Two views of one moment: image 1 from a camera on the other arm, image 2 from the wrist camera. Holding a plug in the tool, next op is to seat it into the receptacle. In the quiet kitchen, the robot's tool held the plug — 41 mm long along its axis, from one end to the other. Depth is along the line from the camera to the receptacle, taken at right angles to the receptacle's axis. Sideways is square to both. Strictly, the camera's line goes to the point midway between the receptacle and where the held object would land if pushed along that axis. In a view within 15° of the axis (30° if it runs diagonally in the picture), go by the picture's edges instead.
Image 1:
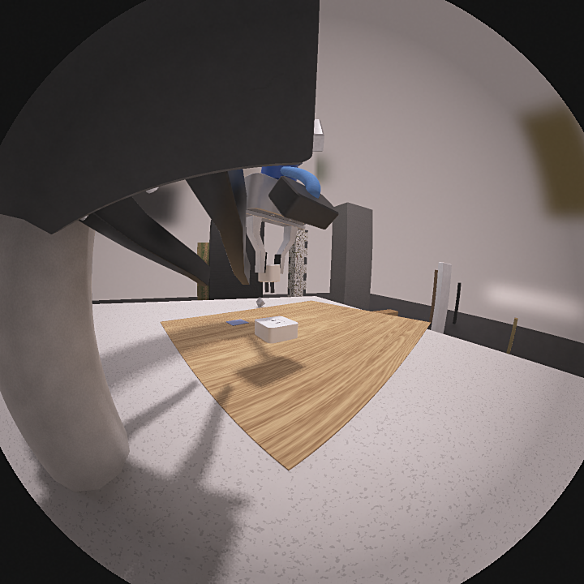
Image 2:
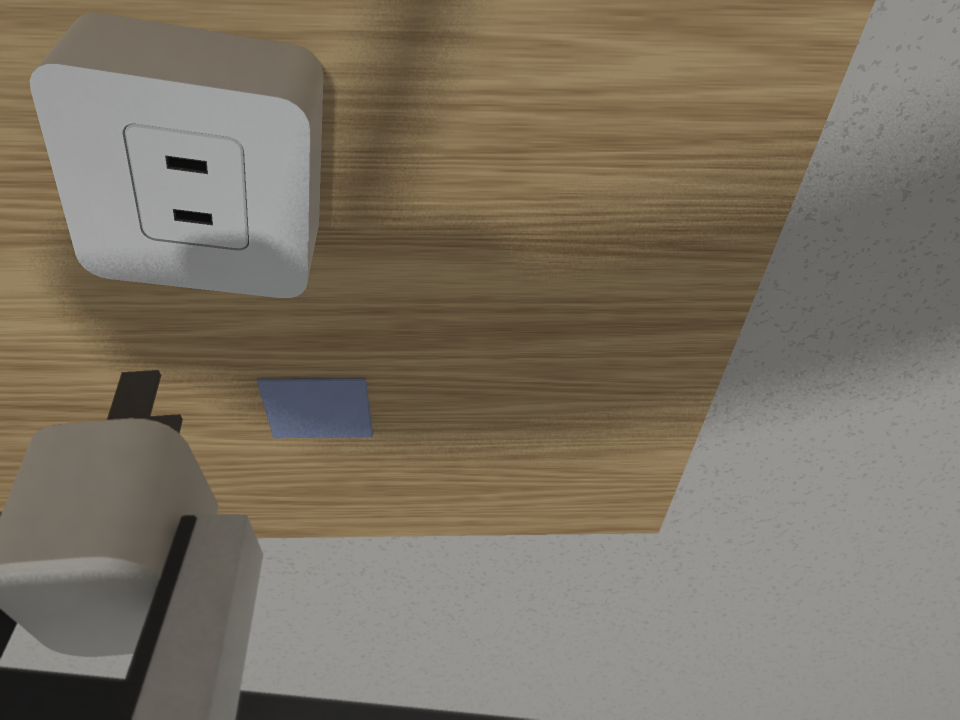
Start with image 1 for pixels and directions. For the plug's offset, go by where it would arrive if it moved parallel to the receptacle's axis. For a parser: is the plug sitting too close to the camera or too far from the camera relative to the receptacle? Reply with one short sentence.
It is too far from the camera.
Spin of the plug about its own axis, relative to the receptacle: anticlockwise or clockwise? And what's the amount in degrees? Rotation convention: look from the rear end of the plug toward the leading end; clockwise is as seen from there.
10° anticlockwise
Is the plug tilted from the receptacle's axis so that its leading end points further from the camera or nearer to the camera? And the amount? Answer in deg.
1° further
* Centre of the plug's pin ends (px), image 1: (269, 292)
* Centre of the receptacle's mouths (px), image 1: (275, 321)
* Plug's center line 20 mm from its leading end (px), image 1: (269, 279)
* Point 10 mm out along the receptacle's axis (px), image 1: (275, 315)
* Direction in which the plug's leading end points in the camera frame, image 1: [0.02, 0.98, 0.17]
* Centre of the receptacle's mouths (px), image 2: (190, 191)
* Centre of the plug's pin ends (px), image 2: (154, 395)
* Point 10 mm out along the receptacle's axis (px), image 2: (177, 221)
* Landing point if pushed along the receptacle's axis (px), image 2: (204, 253)
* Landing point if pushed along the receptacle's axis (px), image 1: (269, 319)
